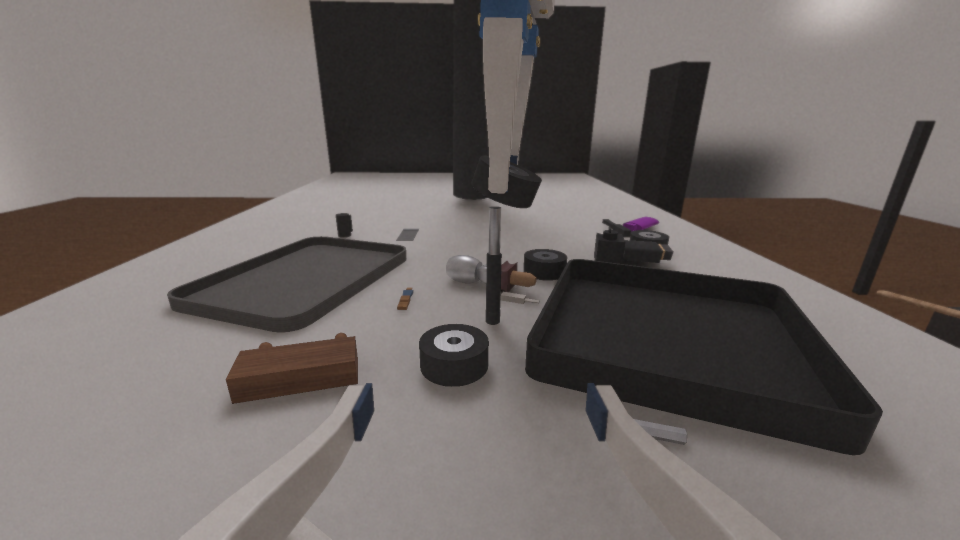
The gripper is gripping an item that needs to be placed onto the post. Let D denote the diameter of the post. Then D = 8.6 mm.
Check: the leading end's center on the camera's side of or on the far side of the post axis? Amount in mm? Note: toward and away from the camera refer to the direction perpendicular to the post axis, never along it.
Unclear from this view: somewhere between 13 mm to the camera's side and 1 mm to the far side. I'd look again from closer, or from another side.

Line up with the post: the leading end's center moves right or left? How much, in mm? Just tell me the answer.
Left, 4 mm

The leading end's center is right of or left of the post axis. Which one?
Right

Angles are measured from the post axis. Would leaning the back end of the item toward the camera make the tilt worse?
Yes

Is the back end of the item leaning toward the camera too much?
Yes

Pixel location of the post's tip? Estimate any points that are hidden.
(495, 207)

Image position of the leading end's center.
(501, 194)

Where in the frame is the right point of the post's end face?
(501, 207)

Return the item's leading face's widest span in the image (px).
64 px

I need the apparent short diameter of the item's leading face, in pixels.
16 px

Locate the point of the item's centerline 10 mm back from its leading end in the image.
(506, 181)

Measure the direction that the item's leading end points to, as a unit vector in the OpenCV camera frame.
[-0.33, 0.84, 0.43]

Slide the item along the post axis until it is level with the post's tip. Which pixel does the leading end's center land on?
(500, 209)

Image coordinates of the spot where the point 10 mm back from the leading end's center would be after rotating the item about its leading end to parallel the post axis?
(501, 179)

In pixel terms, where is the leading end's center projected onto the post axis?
(495, 193)
